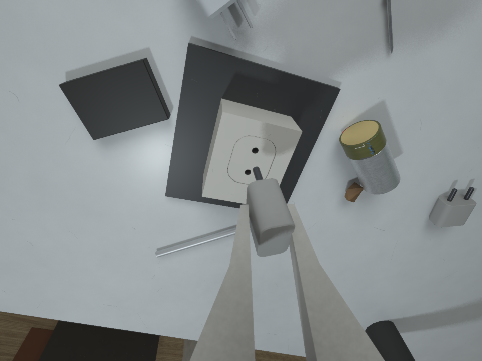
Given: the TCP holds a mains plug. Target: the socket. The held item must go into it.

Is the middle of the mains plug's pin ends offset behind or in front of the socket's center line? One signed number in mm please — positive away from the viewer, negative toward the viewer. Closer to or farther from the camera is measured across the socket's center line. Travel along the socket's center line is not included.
-4
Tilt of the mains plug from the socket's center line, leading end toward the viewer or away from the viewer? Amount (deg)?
18° toward
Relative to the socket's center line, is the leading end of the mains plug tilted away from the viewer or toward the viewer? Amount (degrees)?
18° toward
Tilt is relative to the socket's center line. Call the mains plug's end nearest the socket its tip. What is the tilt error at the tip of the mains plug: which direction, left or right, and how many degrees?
Left, 3°
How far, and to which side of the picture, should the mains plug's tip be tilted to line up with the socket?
3° to the right
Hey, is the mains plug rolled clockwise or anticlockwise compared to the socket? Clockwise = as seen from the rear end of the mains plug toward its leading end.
anticlockwise
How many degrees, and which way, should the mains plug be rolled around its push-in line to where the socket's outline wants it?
17° clockwise.
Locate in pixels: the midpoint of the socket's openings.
(251, 161)
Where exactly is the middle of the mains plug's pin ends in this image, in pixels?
(254, 178)
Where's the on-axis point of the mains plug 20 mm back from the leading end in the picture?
(262, 203)
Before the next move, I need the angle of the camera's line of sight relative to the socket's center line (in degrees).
30
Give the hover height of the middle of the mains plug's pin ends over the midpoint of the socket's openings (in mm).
30
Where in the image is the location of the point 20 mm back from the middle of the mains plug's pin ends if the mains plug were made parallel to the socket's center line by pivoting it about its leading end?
(259, 197)
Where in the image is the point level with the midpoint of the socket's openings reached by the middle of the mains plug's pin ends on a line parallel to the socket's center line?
(249, 157)
